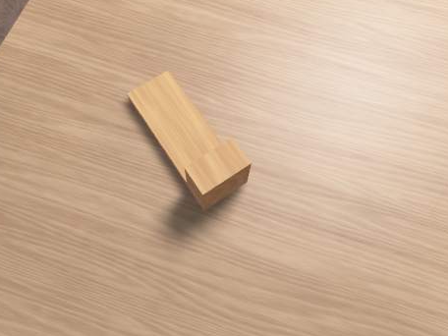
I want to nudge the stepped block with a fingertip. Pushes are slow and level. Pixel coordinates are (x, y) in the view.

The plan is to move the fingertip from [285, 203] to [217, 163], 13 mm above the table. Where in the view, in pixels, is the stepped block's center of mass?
[198, 151]

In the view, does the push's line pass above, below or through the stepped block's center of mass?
Through it

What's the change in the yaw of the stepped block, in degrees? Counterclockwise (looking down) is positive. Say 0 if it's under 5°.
0
